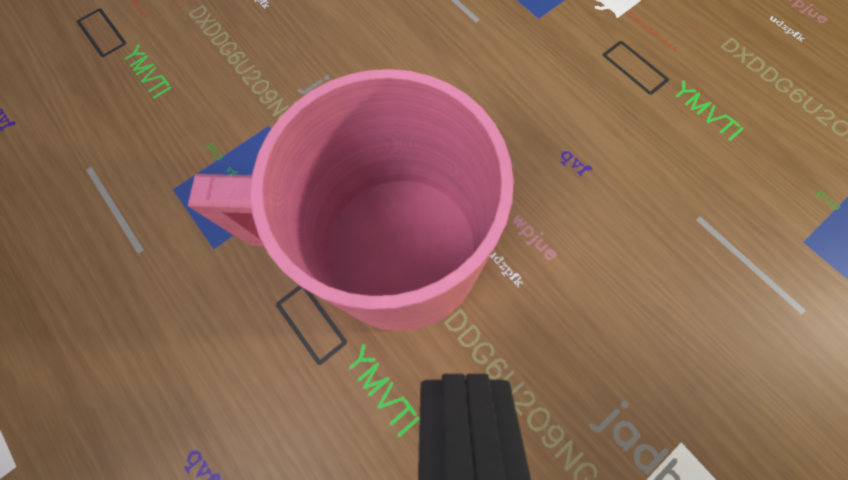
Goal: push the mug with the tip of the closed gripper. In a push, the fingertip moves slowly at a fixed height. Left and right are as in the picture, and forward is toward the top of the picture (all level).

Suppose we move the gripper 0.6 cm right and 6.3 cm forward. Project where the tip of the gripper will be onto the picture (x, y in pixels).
(475, 201)

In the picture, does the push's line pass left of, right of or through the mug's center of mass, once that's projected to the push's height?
Right of it

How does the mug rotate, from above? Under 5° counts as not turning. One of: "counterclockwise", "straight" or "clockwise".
counterclockwise
